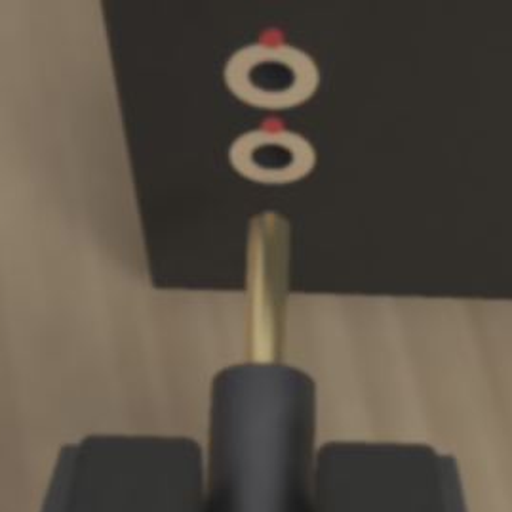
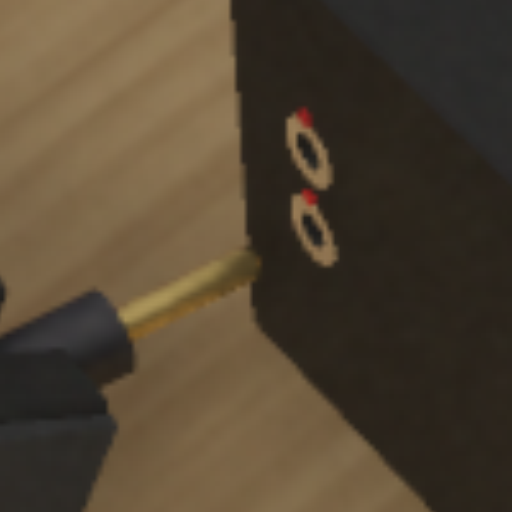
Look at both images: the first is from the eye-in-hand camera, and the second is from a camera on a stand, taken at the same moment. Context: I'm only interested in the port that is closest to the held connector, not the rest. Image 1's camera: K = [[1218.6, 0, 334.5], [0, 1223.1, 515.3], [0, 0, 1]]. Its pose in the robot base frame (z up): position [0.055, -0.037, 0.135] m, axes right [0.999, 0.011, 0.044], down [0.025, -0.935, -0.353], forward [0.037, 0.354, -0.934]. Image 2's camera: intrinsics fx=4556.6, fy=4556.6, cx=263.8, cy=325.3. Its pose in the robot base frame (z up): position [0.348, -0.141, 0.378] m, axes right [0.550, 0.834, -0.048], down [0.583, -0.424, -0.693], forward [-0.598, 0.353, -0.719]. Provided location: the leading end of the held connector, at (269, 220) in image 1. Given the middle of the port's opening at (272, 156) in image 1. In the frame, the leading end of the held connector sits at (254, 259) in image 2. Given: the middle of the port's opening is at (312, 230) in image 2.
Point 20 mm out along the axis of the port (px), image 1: (266, 333)
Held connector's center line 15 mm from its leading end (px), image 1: (264, 357)
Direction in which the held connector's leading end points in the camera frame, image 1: [0.01, -0.94, 0.35]
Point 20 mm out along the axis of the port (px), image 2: (155, 309)
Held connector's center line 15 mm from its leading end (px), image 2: (135, 319)
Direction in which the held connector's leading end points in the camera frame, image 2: [0.83, -0.42, 0.35]
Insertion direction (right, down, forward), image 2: [0.83, -0.42, 0.35]
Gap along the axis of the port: 8 mm
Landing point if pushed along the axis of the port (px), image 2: (312, 230)
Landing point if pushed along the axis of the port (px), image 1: (271, 157)
